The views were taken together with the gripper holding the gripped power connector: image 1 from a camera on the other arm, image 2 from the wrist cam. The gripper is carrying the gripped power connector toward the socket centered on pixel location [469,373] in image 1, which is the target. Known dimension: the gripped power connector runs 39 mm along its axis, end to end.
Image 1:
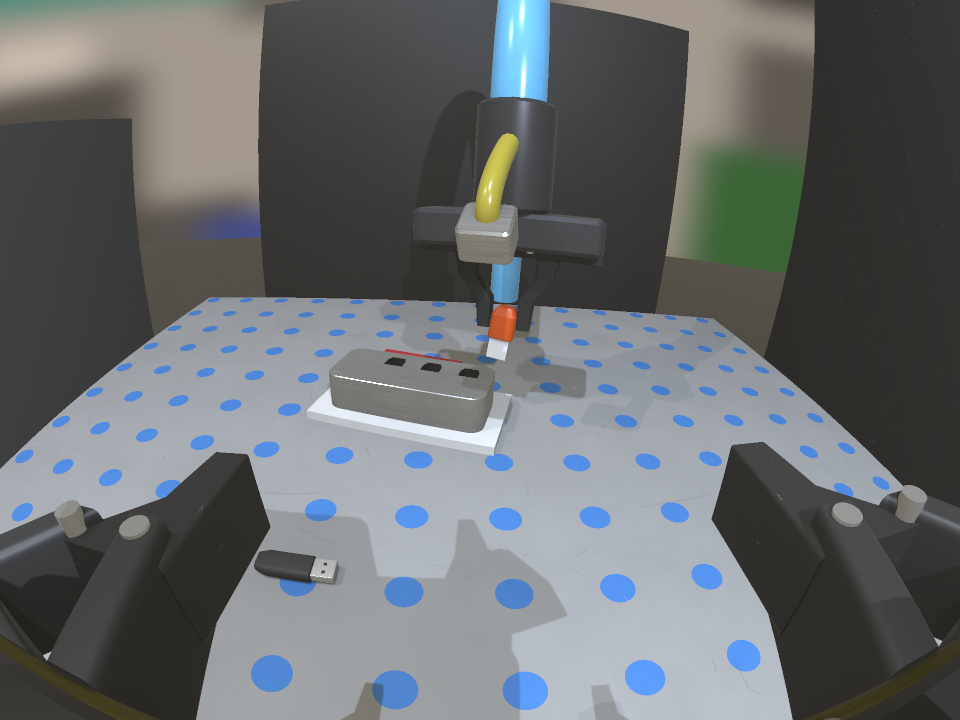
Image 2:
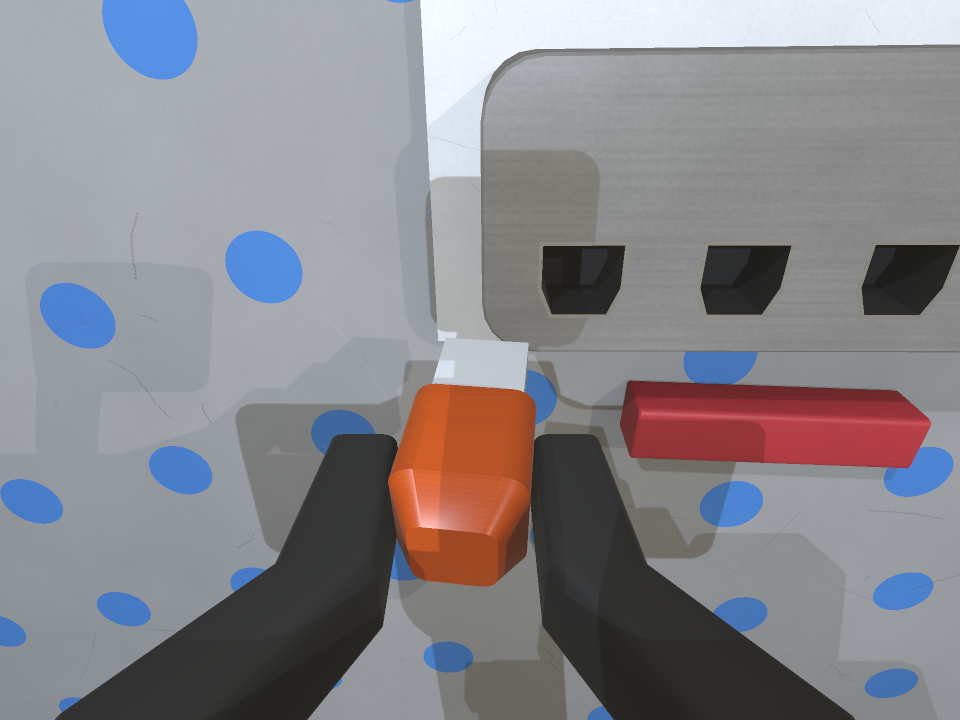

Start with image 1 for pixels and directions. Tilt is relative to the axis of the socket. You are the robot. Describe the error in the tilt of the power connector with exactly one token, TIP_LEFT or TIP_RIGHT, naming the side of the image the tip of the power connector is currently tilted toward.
TIP_LEFT
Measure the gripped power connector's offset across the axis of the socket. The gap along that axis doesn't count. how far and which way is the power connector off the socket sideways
19.6 mm right
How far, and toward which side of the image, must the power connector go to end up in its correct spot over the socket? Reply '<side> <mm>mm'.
left 19.6mm
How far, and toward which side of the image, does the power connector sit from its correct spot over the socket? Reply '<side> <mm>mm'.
right 19.6mm
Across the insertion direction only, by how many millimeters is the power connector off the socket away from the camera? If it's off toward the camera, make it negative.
+9.6 mm
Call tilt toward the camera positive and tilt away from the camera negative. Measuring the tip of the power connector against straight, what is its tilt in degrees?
+7°
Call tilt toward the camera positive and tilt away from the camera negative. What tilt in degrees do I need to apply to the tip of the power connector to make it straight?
-7°
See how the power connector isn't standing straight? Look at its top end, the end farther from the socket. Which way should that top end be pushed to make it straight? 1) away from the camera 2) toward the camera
2
